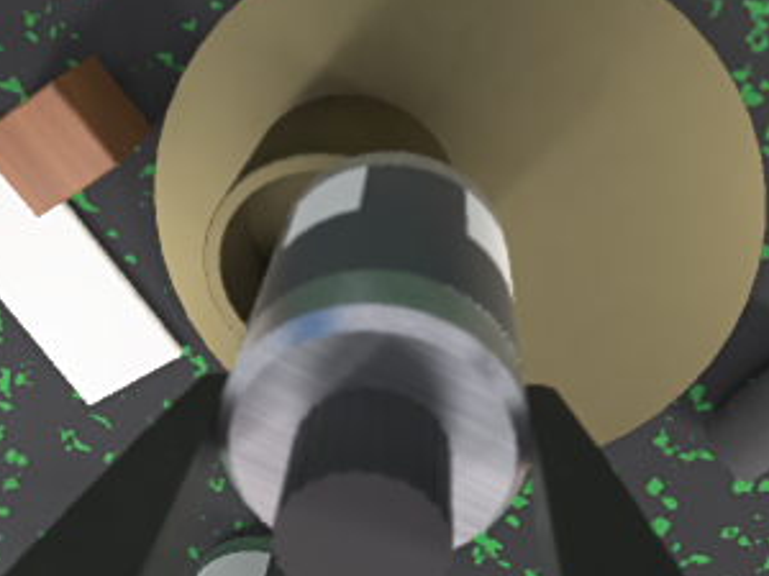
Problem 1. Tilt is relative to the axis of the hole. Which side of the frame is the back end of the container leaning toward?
Right
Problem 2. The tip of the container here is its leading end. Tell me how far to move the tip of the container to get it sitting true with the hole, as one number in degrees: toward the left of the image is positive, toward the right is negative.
-2.3°
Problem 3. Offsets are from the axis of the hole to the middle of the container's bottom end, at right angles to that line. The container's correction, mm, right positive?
-11.1 mm
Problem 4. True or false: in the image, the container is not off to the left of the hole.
True
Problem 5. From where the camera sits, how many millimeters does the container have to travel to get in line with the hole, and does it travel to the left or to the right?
11.1 mm, to the left
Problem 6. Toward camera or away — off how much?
14.7 mm toward the camera.
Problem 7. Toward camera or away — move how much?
14.7 mm away from the camera.
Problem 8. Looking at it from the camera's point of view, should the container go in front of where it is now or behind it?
behind
